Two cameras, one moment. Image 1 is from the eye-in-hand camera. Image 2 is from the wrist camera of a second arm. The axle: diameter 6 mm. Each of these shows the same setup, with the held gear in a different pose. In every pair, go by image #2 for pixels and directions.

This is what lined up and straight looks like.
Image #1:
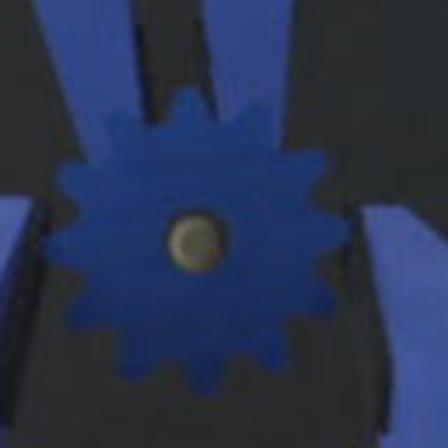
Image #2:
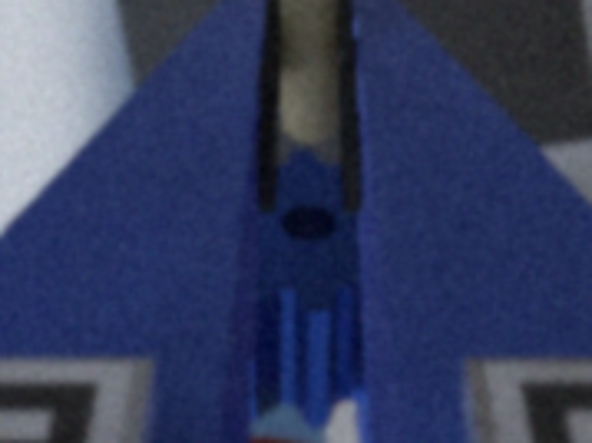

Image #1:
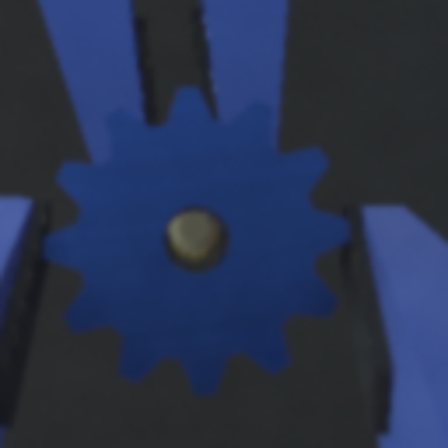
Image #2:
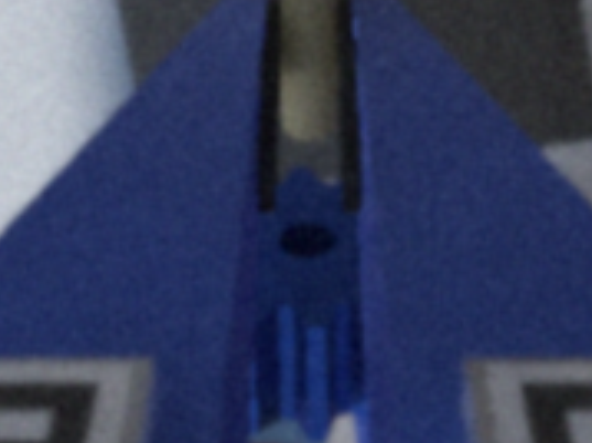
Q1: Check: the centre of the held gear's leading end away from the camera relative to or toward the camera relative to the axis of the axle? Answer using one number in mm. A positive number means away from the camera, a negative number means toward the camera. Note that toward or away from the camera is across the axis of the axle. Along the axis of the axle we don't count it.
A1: 2.0
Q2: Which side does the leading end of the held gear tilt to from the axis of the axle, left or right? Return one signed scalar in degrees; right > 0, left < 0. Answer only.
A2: -0.7
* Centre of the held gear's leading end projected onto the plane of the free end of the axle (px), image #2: [307, 122]
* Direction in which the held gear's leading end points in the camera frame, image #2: [-0.01, -0.93, -0.36]
